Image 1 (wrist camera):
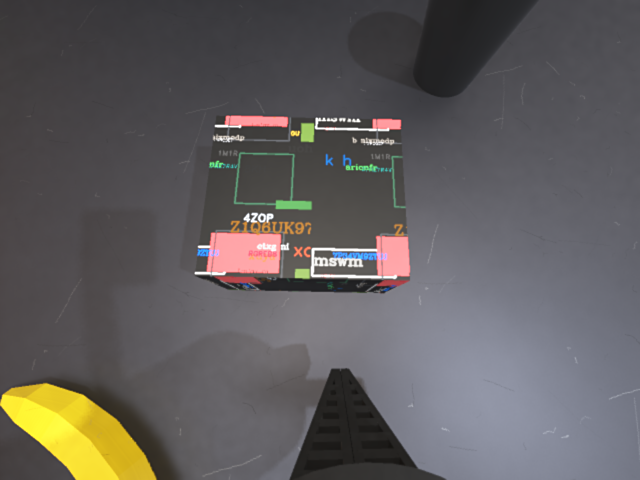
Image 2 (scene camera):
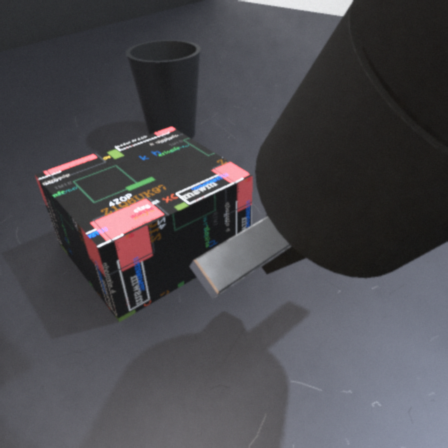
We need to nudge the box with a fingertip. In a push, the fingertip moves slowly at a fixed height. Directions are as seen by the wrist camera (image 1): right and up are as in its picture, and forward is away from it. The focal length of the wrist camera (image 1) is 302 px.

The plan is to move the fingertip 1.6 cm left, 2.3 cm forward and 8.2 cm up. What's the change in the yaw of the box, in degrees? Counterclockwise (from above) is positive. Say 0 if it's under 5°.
0

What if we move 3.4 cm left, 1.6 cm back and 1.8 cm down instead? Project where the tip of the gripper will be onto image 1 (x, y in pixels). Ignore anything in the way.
(258, 441)
